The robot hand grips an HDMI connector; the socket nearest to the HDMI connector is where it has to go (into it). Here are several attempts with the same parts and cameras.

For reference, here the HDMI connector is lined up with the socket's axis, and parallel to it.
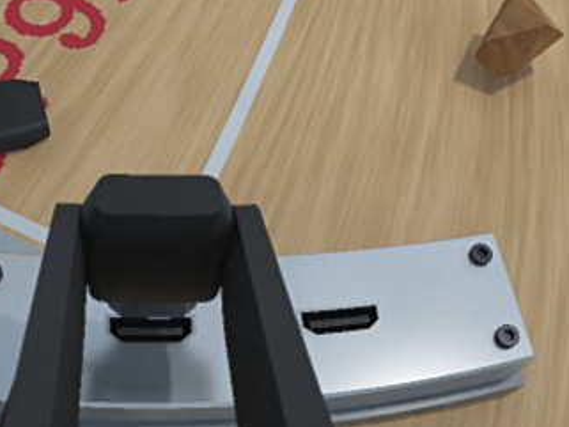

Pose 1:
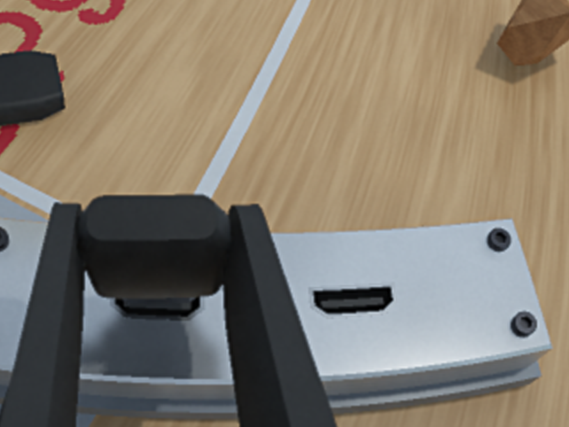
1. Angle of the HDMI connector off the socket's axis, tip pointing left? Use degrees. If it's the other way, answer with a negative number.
-2

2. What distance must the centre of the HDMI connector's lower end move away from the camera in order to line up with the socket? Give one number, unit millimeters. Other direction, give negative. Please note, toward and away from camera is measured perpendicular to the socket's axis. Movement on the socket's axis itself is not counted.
0.0

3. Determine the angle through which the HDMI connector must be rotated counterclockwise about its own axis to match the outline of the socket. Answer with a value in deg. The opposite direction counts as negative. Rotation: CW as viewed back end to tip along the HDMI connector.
-3

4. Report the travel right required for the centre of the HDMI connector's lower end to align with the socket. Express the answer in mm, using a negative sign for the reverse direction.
0.0

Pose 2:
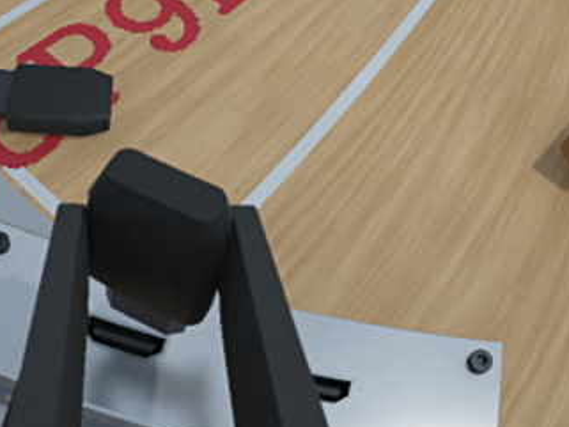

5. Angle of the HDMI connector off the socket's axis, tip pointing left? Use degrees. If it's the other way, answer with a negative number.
4

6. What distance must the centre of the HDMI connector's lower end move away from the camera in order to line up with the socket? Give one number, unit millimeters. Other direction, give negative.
0.8

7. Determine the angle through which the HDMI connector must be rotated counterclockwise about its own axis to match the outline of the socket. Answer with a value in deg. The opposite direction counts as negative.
11

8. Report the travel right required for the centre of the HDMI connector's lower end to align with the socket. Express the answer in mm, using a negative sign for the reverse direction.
-3.7

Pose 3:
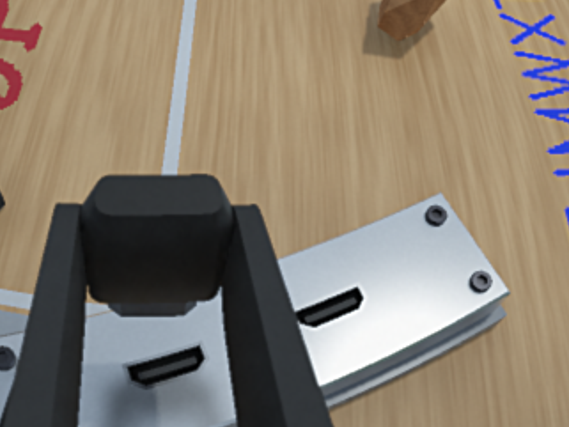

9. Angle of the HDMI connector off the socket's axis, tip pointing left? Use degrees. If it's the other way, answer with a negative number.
3

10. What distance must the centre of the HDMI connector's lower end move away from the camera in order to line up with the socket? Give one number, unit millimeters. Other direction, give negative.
-3.9

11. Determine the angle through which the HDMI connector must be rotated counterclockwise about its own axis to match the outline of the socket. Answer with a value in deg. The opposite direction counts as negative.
16

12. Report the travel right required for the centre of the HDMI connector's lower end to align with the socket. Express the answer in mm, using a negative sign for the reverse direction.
2.1

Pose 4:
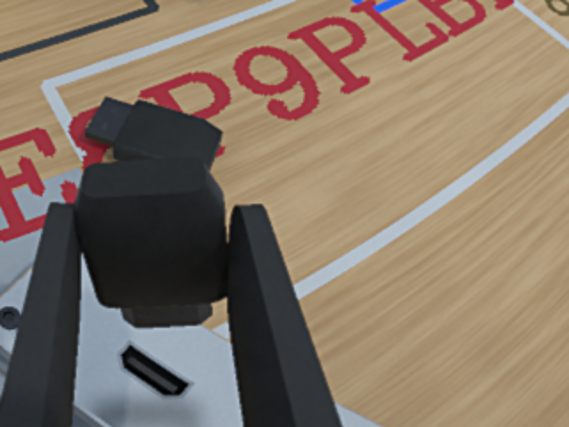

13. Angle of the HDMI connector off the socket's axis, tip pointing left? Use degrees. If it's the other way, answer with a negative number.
-8

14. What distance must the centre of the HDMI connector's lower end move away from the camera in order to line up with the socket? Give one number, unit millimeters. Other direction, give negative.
-0.5

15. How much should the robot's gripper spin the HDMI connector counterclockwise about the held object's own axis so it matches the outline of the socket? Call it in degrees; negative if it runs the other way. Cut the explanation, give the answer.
-38

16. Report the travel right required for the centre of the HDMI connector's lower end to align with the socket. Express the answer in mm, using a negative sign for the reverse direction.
-1.8

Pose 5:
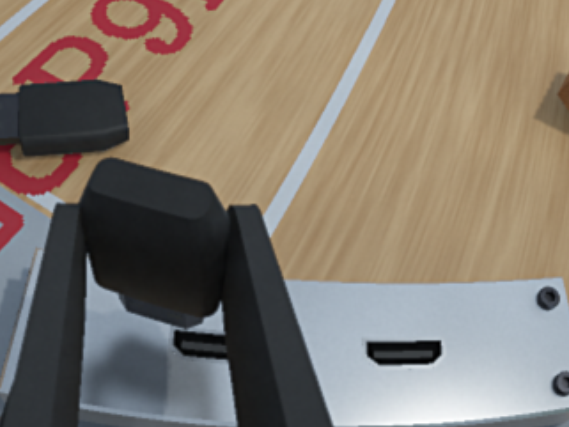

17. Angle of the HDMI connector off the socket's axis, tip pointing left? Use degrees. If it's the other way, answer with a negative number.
-5

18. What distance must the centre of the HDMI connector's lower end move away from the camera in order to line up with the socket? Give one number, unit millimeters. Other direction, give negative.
-0.5

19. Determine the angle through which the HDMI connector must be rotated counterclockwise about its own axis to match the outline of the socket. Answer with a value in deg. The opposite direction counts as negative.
13

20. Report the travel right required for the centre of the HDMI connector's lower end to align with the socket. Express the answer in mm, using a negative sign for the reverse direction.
9.8

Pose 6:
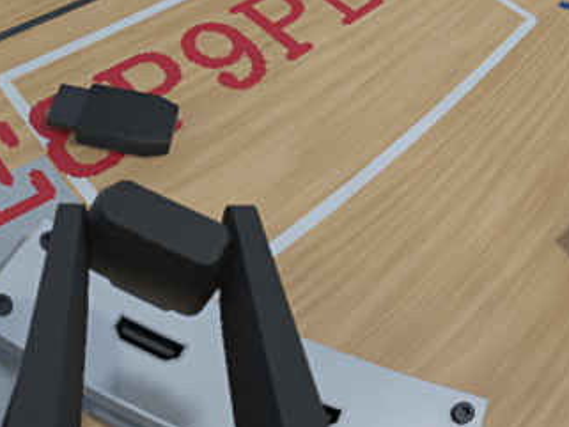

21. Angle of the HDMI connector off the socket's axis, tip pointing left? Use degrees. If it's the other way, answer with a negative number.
4

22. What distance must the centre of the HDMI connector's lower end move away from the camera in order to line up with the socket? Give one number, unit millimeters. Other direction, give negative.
1.5

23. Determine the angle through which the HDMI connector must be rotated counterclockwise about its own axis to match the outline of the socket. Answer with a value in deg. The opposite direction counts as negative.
-3

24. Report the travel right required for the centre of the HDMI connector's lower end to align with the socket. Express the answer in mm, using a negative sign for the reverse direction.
1.0

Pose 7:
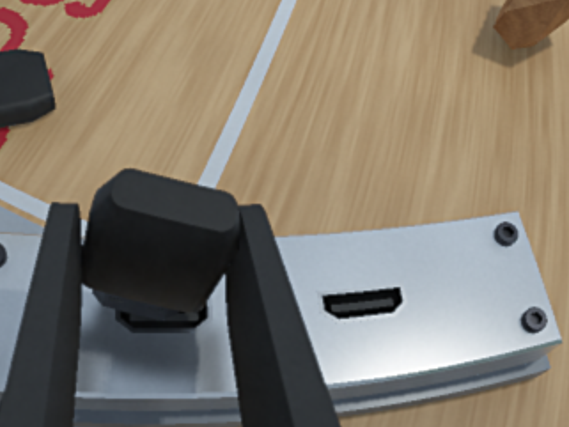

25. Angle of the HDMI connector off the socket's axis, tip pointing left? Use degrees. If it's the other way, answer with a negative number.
8

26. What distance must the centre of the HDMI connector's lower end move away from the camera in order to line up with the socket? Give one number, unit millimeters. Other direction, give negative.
-0.7

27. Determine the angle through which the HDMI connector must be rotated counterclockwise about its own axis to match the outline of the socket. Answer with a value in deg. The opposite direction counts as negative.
12

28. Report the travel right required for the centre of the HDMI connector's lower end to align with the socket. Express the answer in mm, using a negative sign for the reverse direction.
4.9
